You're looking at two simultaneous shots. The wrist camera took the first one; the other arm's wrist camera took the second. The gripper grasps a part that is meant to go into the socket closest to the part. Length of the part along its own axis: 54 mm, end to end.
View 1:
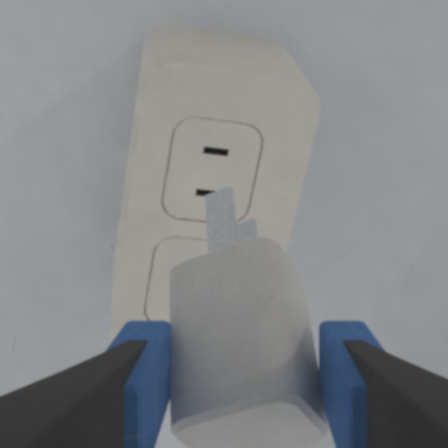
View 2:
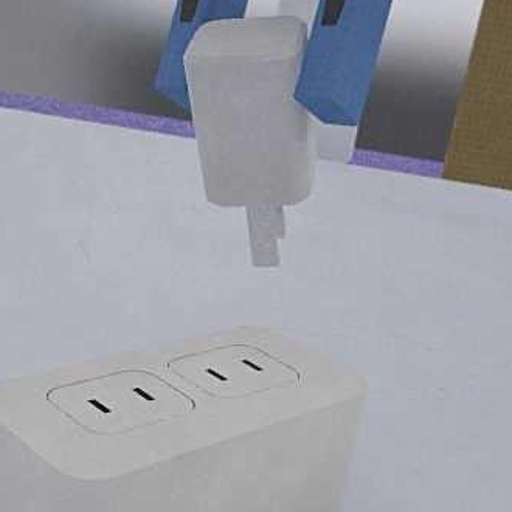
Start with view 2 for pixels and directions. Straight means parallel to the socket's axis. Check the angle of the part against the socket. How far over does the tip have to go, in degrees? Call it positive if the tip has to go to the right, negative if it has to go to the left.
-14°

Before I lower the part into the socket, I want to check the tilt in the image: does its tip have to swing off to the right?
No

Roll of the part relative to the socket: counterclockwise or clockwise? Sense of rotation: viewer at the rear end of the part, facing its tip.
Counterclockwise

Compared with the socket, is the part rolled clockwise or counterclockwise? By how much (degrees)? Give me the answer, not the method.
Counterclockwise, 38 degrees

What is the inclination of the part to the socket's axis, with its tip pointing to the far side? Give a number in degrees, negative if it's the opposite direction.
17

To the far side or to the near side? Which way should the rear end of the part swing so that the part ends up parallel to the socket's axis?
Far side

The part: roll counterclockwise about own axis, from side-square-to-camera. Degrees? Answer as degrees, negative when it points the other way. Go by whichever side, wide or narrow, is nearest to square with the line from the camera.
-12

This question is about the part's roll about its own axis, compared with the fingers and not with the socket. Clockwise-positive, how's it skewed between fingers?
-25°

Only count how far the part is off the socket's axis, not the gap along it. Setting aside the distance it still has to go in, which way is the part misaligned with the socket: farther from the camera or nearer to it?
Farther

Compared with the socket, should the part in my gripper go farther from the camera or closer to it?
It should go closer to the camera.
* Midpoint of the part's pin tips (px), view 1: (230, 207)
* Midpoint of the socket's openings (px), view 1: (212, 172)
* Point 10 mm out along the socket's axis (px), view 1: (215, 188)
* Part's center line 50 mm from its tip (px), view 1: (249, 416)
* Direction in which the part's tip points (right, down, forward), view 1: [-0.08, -0.71, 0.70]
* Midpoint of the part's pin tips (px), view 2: (270, 251)
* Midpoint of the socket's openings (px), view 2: (234, 369)
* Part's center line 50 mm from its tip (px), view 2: (247, 53)
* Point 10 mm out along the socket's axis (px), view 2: (239, 334)
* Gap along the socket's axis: 32 mm
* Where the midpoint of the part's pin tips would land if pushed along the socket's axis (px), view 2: (251, 365)
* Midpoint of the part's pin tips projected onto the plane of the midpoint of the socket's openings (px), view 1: (216, 153)
